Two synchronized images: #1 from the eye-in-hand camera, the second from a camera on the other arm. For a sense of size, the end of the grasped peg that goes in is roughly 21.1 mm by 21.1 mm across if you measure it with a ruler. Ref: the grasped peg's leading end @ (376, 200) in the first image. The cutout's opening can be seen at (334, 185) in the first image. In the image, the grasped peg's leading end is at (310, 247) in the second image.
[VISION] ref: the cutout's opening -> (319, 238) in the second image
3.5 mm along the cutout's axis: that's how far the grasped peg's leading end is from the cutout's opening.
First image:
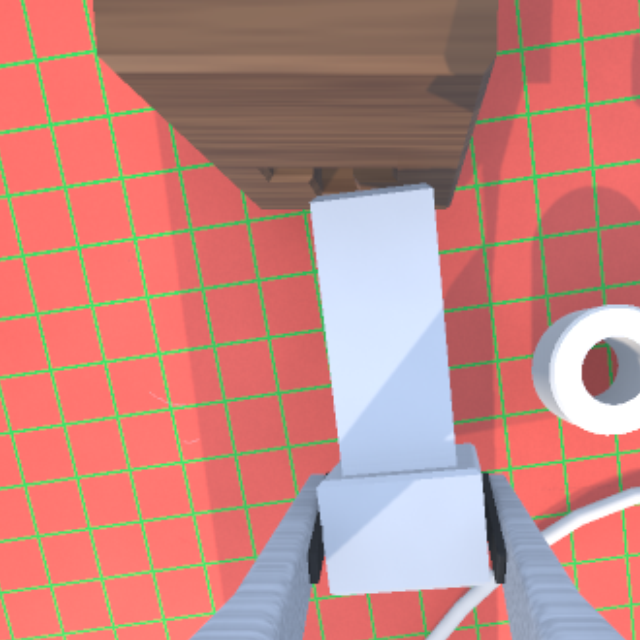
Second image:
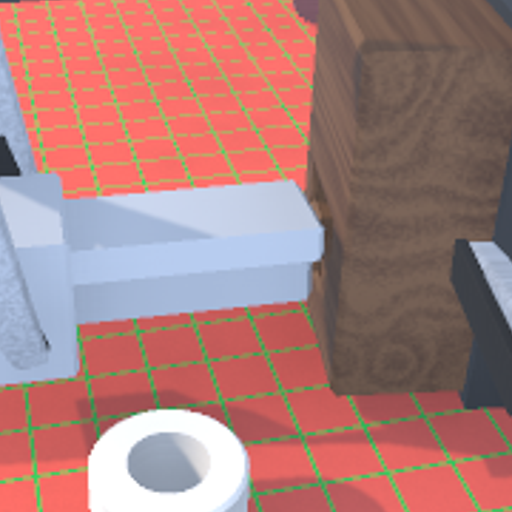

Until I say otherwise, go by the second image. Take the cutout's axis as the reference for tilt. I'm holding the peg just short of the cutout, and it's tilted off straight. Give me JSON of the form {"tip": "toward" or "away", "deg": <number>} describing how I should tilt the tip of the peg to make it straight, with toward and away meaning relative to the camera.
{"tip": "toward", "deg": 5}
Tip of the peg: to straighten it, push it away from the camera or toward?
Toward
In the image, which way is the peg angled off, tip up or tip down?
Tip up
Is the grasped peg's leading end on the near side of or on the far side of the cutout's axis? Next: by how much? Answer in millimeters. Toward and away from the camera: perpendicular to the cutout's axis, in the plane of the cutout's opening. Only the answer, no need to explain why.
near side, 8 mm
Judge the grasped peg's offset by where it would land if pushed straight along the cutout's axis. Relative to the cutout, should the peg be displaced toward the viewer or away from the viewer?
Away from the viewer
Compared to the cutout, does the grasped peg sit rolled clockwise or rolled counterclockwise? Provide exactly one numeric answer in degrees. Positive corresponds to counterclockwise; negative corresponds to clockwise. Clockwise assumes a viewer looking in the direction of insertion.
4
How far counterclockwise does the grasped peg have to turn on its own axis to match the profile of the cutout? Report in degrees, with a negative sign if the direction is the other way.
-4
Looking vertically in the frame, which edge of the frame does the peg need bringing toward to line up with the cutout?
The top edge
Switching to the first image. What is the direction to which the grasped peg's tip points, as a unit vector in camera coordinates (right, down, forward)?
[-0.10, -0.98, -0.19]
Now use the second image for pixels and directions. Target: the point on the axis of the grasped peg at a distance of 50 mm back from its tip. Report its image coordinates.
(64, 271)
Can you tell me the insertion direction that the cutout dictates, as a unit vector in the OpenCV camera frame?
[1.00, -0.03, 0.07]
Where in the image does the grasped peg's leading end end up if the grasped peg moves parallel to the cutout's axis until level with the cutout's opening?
(326, 247)
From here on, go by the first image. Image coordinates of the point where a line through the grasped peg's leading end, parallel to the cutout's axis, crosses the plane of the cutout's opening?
(376, 180)
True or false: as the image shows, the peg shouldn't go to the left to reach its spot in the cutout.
False
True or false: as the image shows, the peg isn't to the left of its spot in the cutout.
True
